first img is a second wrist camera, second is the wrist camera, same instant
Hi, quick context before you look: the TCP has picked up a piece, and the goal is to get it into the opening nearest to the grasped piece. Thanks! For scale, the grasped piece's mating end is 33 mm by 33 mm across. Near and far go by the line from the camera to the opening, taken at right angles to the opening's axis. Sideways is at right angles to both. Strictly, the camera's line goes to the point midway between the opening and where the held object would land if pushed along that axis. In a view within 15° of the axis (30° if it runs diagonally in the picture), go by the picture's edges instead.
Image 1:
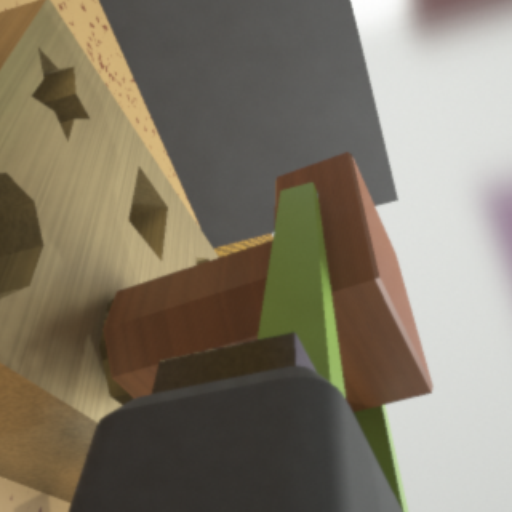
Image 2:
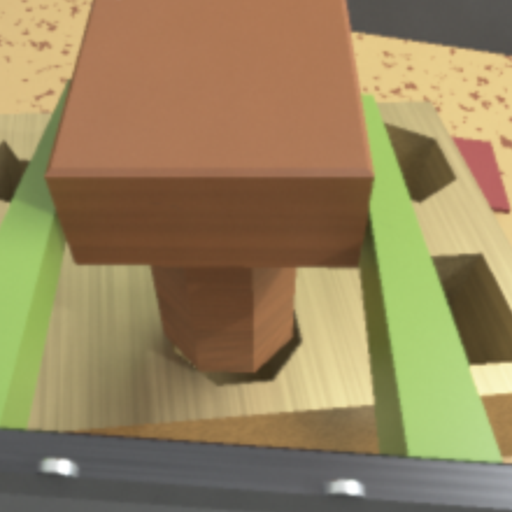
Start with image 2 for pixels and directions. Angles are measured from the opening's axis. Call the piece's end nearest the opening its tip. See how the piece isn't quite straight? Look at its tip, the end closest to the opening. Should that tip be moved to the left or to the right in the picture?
Left
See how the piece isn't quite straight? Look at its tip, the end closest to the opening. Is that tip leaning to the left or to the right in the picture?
Right
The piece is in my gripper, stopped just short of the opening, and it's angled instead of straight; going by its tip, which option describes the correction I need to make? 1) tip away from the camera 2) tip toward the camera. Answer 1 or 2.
2
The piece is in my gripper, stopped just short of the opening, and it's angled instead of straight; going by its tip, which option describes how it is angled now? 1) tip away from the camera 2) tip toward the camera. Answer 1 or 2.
1
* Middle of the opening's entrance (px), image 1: x=130, y=347
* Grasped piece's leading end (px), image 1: x=139, y=339
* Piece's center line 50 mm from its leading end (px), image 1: x=277, y=297
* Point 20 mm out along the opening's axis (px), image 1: x=187, y=333
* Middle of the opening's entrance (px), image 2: x=234, y=322
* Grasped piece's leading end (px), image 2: x=227, y=311
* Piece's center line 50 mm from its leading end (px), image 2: x=220, y=193
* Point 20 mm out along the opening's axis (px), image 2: x=242, y=279
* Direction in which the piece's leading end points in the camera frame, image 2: [0.07, 0.70, 0.71]
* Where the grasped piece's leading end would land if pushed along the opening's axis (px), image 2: x=226, y=319
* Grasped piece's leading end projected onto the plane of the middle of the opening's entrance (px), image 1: x=127, y=341
